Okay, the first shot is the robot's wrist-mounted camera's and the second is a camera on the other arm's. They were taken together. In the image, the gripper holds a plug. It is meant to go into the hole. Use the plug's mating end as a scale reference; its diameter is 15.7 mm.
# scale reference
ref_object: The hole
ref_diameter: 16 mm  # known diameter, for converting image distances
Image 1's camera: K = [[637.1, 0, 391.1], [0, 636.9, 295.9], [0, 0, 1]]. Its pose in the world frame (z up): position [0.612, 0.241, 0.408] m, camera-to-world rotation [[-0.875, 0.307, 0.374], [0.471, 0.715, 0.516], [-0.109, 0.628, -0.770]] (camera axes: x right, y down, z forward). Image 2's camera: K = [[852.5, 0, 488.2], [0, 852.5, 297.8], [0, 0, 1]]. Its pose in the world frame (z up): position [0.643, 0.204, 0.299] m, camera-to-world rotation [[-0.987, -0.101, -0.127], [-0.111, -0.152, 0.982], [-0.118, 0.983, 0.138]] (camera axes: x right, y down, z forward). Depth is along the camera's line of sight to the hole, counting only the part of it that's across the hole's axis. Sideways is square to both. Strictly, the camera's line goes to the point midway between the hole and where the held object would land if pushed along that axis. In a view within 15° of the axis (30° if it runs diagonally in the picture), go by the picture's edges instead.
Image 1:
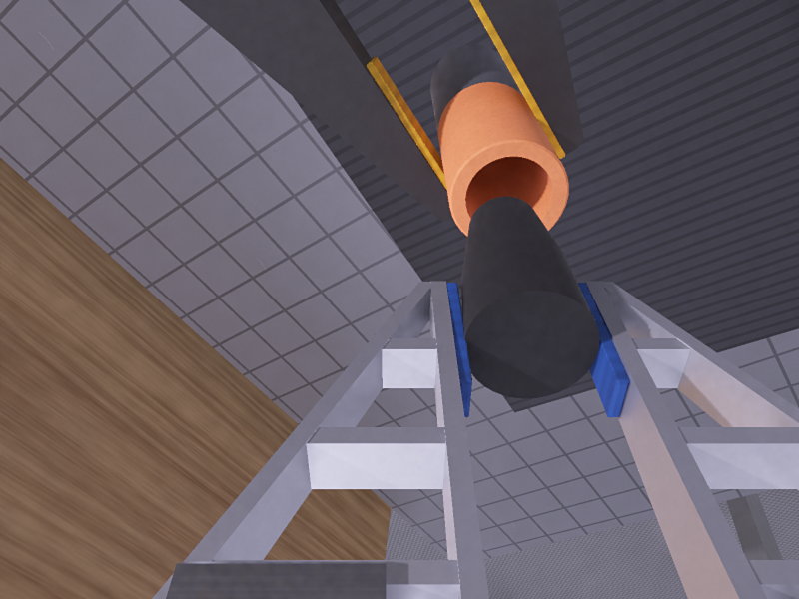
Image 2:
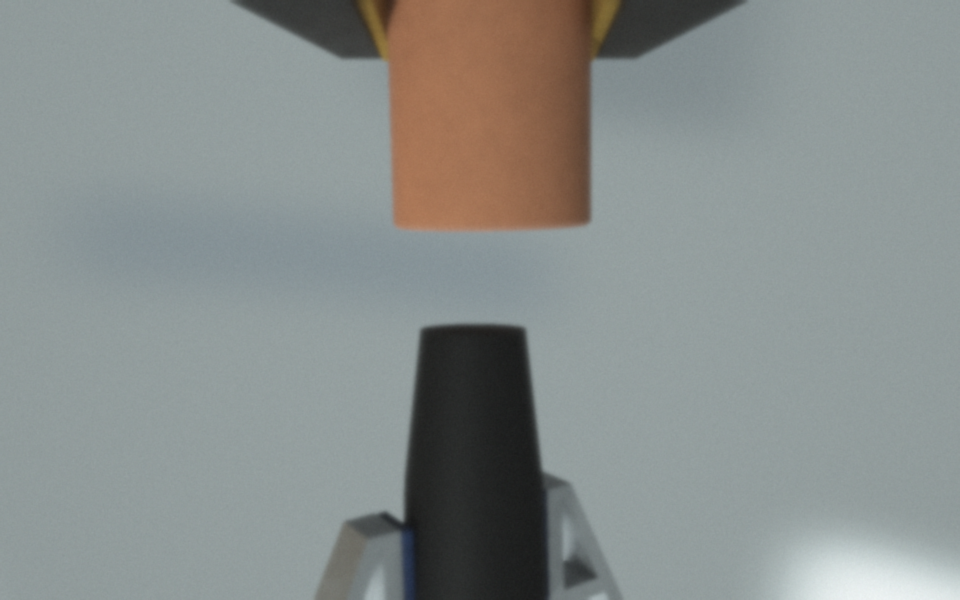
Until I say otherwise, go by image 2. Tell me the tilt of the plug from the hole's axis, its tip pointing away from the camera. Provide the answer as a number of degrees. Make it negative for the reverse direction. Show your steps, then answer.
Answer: Tip at (473, 328)
30 mm back along its center line: (474, 590)
If it were straight, that would be at (478, 582)
The difference has a component of 8.6 px closer to the camera
At about 4.08 px/mm, that's 8.6 / 4.08 = 2.1 mm
Its rear end leans asin(2.1 / 30) = 4° that way, so its tip points farther from the camera
=> 4

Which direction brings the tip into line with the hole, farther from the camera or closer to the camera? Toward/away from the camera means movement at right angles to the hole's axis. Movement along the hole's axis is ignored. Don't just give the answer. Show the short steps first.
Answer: Image 2: tip at (473, 328), hole at (492, 225)
Image 1: tip at (503, 228), hole at (509, 197)
Let g be the gap along the axis, d the offset away from image 2's camera, and s the offset to the right in image 2
s ≈ -2.3 mm
In image 2 it looks 11.5 mm out along the axis: 1.0 g - 0.05 d = 11.5
In image 1 it looks 4.6 mm out along the axis: 0.46 g + 0.87 d - 0.17 s = 4.6
Solving: g = 11.4 mm, d = -1.2 mm
=> farther

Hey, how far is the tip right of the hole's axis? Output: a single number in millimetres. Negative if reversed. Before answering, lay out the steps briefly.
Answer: Tip at (473, 328), hole at (492, 225)
Gap along the axis ≈ 11.5 mm
Pushed straight in, it lands at (471, 226)
Its miss has a component of 20.9 px left
Scale that way ≈ 9.03 px/mm
Offset = 20.9 / 9.03 = 2.3 mm
=> -2.3

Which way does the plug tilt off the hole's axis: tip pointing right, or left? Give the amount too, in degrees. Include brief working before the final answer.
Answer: Tip at (473, 328)
30 mm back along its center line: (474, 590)
If it were straight, that would be at (478, 582)
The difference has a component of 3.6 px left
At about 8.66 px/mm, that's 3.6 / 8.66 = 0.4 mm
Its rear end leans asin(0.4 / 30) = 1° that way, so its tip points right
=> right, 1°
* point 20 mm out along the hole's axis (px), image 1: (528, 253)
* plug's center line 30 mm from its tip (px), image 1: (526, 329)
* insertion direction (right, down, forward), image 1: [0.00, -0.57, 0.82]
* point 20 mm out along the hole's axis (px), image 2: (494, 400)
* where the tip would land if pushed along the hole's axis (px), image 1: (494, 198)

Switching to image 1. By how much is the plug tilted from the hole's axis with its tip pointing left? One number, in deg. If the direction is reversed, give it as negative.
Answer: -2
